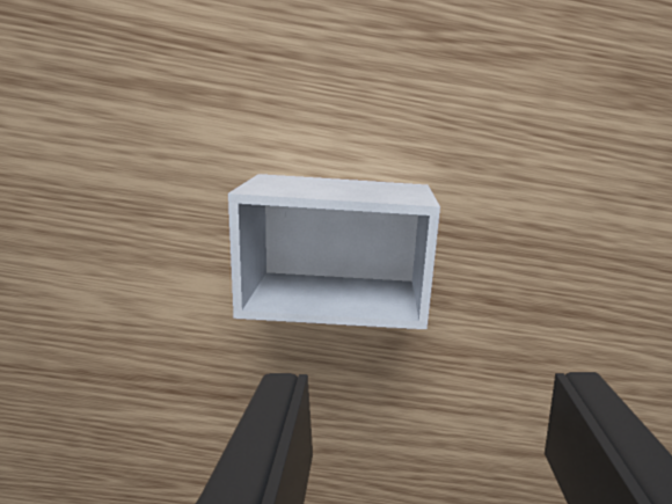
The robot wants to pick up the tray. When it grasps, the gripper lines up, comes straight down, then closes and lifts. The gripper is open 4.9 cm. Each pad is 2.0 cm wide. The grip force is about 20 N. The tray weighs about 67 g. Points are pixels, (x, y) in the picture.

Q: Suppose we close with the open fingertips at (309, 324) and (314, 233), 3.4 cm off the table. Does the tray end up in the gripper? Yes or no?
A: Yes
